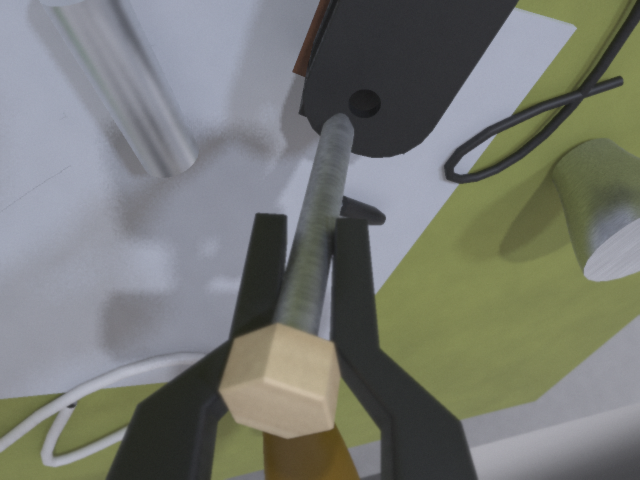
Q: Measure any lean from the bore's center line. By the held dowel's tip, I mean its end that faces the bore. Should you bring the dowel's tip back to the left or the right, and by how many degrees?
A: The left, 4°
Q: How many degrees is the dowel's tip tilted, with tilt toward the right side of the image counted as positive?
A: 4°
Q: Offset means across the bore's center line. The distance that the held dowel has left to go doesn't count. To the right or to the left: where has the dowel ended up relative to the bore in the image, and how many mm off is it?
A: To the left, 6 mm
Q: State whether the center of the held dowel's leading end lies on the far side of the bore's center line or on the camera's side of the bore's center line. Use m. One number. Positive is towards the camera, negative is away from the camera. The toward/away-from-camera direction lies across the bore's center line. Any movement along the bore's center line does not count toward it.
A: 0.000
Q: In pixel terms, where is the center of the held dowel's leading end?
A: [340, 120]
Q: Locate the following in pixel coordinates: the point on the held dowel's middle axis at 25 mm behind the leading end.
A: [327, 181]
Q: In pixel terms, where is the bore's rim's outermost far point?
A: [363, 118]
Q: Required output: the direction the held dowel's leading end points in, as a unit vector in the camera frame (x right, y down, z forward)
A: [0.15, -0.70, 0.70]
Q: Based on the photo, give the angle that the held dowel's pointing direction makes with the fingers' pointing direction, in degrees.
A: 16
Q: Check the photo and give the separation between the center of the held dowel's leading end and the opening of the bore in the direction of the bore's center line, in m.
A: 0.009
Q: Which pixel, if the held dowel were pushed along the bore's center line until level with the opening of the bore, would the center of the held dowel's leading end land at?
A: [341, 102]
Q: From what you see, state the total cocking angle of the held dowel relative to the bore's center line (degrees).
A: 4
